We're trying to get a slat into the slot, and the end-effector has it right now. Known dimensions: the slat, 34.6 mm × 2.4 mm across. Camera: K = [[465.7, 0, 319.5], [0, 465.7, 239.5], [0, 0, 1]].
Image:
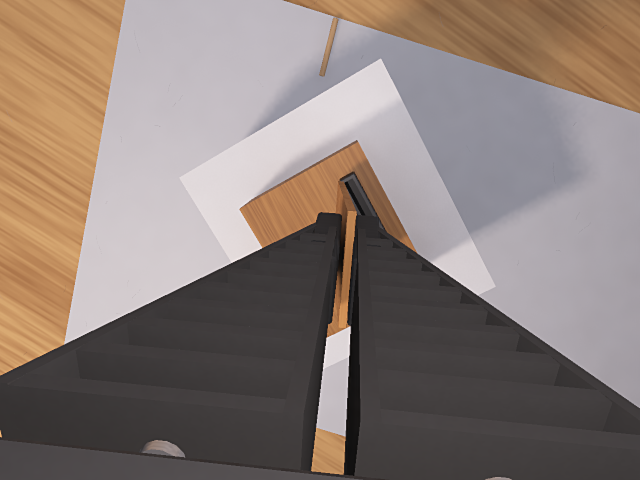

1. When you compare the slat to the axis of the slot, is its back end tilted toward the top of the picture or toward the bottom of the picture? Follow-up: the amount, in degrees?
0°
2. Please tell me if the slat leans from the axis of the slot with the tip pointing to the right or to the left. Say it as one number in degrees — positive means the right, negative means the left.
-3
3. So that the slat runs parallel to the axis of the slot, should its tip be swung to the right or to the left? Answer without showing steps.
Right
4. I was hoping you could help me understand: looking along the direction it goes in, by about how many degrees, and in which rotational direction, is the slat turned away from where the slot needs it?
33° clockwise
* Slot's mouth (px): (367, 216)
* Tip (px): (337, 220)
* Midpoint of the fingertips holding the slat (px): (346, 242)
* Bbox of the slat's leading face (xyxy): [332, 181, 343, 259]
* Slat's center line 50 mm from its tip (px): (343, 250)
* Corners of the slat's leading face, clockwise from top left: (337, 181), (343, 181), (337, 259), (332, 259)
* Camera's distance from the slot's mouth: 21.2 cm
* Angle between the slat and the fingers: 9°
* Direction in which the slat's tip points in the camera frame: [0.00, -0.24, 0.97]
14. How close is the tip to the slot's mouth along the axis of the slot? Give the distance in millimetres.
Can't tell exactly when looking along the axis: about 0 to 14 mm. A side view would help.
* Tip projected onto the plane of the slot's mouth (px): (338, 216)
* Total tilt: 3°
